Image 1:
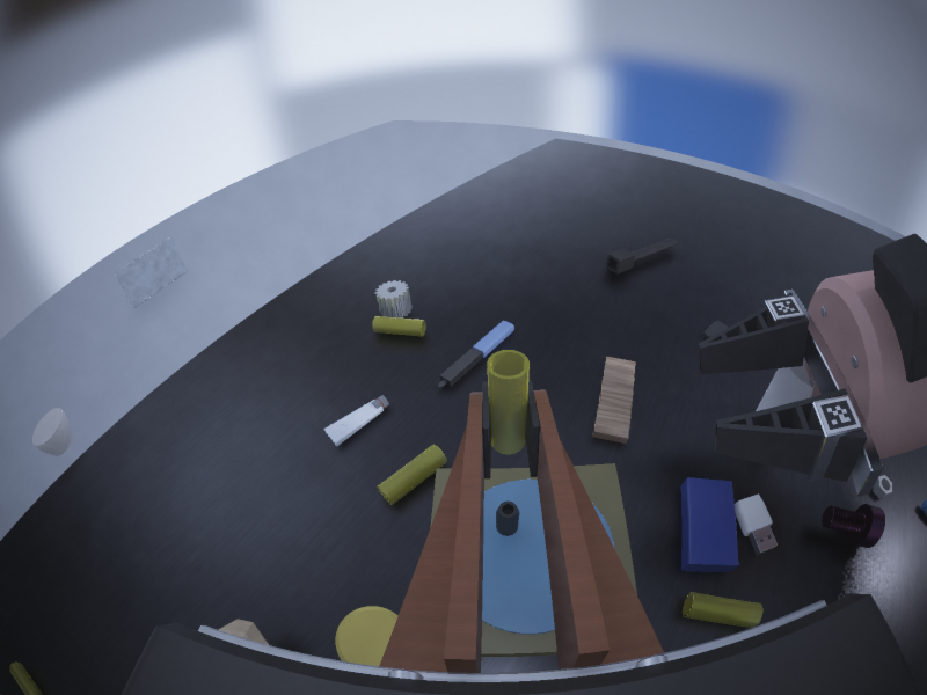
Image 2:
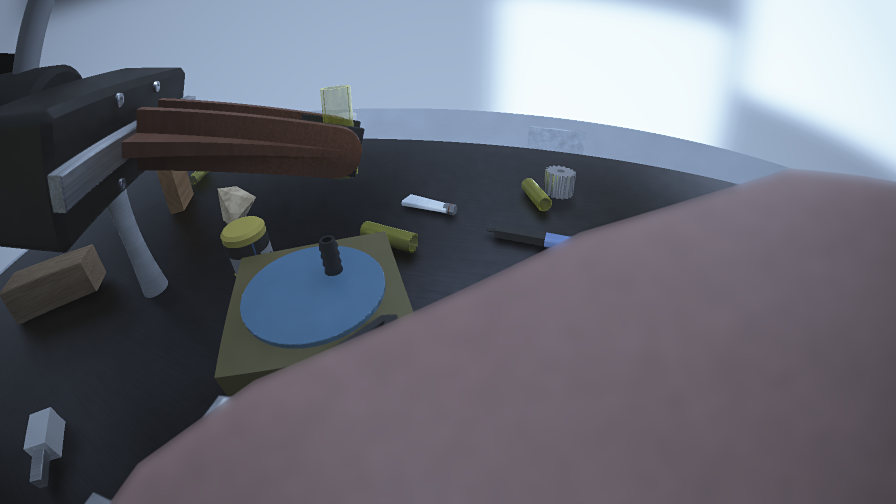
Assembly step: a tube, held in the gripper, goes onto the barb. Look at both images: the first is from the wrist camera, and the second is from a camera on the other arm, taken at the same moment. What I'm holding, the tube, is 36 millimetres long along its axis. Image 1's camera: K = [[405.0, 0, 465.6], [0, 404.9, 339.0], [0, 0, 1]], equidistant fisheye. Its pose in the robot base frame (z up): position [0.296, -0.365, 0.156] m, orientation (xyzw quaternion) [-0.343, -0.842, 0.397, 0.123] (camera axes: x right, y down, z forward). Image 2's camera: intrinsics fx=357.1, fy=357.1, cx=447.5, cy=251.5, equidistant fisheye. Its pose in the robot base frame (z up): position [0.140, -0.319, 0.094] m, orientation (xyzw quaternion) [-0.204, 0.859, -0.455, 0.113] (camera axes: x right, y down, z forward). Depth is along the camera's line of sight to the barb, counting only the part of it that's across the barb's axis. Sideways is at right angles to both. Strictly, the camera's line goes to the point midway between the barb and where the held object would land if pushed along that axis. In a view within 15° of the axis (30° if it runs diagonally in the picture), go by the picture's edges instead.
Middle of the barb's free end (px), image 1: (507, 509)
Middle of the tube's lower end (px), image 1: (508, 440)
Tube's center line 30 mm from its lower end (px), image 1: (508, 379)
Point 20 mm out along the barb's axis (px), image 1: (509, 484)
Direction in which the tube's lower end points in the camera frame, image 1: [0.07, 0.76, 0.64]
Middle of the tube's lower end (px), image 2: (344, 174)
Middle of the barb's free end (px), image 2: (326, 239)
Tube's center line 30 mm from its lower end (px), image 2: (336, 102)
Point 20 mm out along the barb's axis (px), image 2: (318, 198)
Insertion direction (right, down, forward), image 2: [0.01, 0.83, 0.56]
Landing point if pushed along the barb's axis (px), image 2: (353, 234)
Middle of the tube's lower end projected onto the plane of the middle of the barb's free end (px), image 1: (507, 481)
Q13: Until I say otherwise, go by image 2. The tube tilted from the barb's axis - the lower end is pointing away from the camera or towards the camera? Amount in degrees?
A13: 0°
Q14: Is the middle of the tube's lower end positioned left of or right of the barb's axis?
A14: Right
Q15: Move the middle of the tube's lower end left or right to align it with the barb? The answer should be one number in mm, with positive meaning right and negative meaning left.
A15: -12.2
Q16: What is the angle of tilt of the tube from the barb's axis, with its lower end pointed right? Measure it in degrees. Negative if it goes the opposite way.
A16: -1
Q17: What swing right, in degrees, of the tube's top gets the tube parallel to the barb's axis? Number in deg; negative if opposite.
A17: -1
